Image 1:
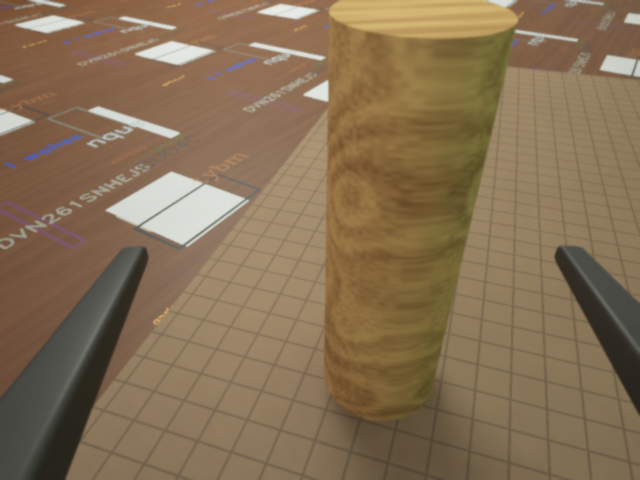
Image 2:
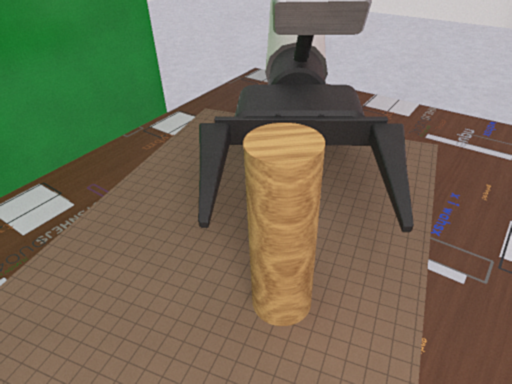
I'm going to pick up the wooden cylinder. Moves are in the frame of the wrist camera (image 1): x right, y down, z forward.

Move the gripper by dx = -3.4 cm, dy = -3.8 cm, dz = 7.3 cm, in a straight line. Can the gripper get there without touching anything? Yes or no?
No

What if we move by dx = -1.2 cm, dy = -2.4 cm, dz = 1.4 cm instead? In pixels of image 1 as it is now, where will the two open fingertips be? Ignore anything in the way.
(123, 171) and (493, 171)

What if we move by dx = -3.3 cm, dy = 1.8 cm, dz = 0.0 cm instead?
(24, 319) and (433, 318)

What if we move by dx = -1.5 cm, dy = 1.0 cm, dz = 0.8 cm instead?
(104, 286) and (489, 285)
